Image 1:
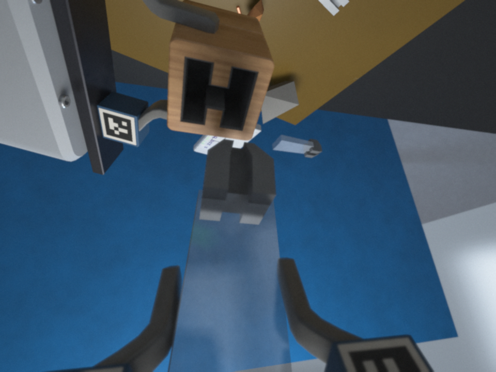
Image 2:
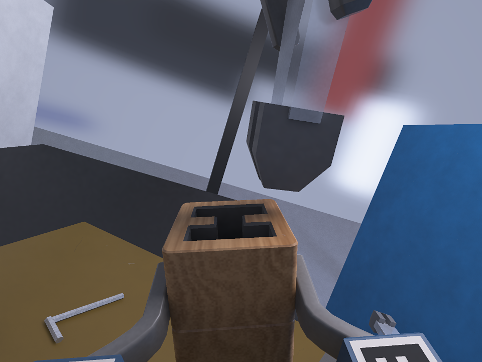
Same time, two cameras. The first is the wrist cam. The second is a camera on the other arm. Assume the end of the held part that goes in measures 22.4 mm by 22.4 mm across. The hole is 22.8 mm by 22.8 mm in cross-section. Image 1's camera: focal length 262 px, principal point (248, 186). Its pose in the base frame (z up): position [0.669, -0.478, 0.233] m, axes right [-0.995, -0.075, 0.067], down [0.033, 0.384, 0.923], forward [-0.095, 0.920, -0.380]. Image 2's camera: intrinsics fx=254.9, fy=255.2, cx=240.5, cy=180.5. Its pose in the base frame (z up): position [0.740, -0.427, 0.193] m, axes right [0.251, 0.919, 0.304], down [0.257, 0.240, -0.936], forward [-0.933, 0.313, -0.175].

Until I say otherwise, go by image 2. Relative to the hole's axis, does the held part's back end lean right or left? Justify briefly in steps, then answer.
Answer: Tip at (277, 184)
50 mm back along its center line: (312, 15)
If it were straight, that would be at (279, 15)
The difference has a component of 32.3 px right
At about 3.59 px/mm, that's 32.3 / 3.59 = 9.0 mm
Its back end leans asin(9.0 / 50) = 10° that way, so its tip points left
=> Right
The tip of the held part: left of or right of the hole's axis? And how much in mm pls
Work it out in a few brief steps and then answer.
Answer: Tip at (277, 184), hole at (229, 219)
Gap along the axis ≈ 7.5 mm
Pushed straight in, it lands at (277, 204)
Its miss has a component of 47.4 px right
Scale that way ≈ 3.08 px/mm
Offset = 47.4 / 3.08 = 15.4 mm
=> Right, 15.4 mm
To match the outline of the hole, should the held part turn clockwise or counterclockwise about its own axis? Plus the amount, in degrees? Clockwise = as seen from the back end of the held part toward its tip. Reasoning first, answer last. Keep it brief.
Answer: Across its tip, its midline runs from (260, 182) to (293, 185)
Matched to the hole, that would run from (260, 181) to (293, 186)
So it's rolled about 2° counterclockwise
=> Clockwise, 2°
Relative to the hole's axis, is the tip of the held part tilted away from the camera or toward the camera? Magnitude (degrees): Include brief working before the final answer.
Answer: If it were straight, the held part would be seen about 74° from end-on
It's seen about 73° from end-on
Its back end leans 74 - 73 = 1° toward the camera, so its tip points away from the camera
=> Away, 1°
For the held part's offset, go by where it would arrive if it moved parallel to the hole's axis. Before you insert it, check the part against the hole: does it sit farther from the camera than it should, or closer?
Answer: Farther
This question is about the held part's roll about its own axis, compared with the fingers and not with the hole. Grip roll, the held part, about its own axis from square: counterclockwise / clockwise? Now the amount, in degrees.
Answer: Clockwise, 9°
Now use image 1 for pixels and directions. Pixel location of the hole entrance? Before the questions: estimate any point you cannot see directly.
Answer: (217, 98)
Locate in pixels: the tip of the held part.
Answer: (236, 151)
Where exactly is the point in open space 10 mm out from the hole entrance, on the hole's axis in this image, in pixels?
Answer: (217, 113)
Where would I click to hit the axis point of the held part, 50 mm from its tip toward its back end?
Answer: (232, 284)
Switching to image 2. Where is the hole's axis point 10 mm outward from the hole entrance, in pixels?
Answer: (228, 188)
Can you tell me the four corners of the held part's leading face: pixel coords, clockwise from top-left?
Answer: (258, 176), (288, 180), (298, 192), (263, 188)
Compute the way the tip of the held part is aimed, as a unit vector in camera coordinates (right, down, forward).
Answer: [-0.15, 0.94, 0.30]
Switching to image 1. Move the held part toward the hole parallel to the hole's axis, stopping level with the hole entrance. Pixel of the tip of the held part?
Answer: (235, 139)
